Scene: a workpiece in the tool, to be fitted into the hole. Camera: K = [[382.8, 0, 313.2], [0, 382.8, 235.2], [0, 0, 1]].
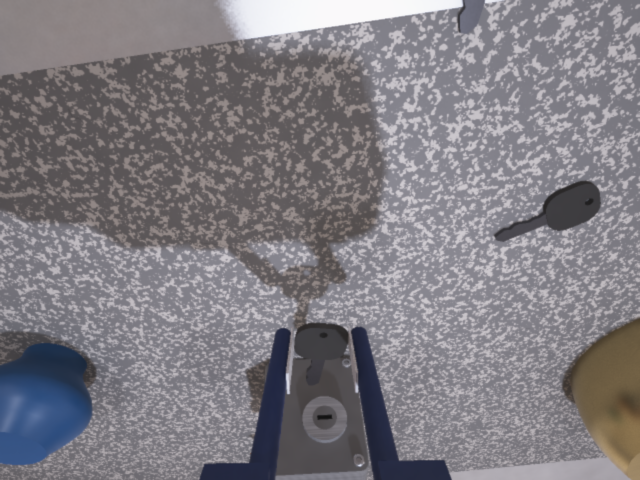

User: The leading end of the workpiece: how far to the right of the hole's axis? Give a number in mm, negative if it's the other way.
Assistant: -7.2
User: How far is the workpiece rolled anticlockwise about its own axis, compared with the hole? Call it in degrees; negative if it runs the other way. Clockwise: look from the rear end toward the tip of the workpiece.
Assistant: -2
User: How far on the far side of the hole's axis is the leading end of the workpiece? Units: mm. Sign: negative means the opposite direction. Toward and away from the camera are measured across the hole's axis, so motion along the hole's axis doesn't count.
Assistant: 2.7
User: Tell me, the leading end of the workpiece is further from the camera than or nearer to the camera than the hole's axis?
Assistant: further
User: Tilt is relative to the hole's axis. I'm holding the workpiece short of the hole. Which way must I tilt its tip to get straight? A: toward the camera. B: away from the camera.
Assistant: A
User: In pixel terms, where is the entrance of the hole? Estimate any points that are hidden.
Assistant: (324, 417)
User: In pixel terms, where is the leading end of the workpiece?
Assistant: (310, 383)
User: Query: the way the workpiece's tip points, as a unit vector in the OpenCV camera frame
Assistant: [-0.14, 0.77, 0.63]
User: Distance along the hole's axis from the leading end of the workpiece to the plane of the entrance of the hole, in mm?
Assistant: 30.7 mm
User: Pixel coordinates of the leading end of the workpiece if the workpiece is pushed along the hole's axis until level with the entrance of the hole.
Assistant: (312, 413)
